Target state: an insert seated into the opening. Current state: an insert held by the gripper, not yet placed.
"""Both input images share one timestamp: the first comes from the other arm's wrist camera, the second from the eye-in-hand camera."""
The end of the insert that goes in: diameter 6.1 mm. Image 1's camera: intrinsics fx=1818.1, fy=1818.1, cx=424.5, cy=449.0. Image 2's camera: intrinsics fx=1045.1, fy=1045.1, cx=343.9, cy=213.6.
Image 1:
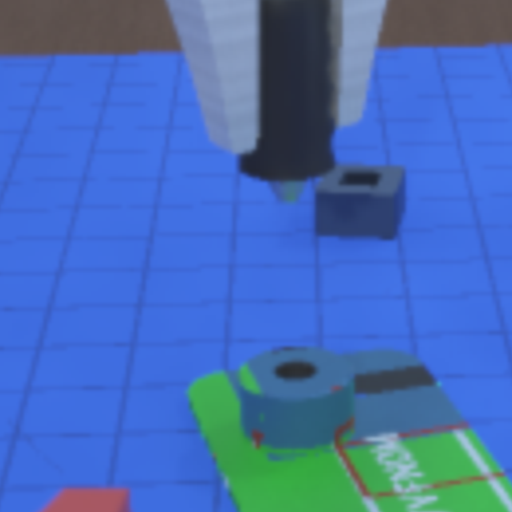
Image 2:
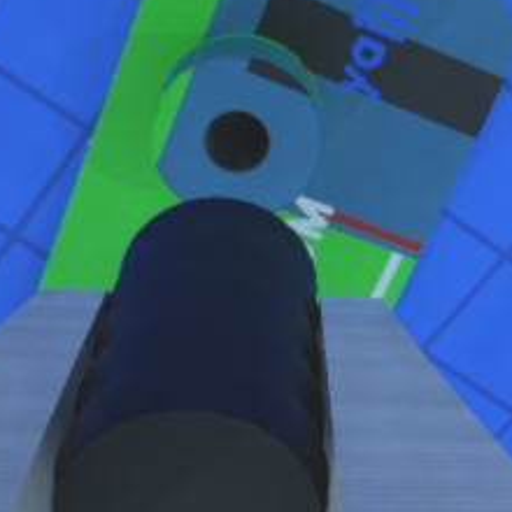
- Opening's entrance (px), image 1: [295, 370]
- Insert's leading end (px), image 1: [288, 199]
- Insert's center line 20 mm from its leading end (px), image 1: [283, 73]
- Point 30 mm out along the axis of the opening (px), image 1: [288, 196]
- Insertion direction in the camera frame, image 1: [0.00, 0.87, 0.49]
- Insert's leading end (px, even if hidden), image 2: [222, 257]
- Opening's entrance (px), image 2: [237, 141]
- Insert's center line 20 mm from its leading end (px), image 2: [205, 389]
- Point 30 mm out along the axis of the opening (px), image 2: [222, 259]
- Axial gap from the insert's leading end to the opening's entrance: 2.96 cm
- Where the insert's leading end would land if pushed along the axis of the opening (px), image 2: [237, 141]
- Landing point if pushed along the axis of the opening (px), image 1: [295, 370]
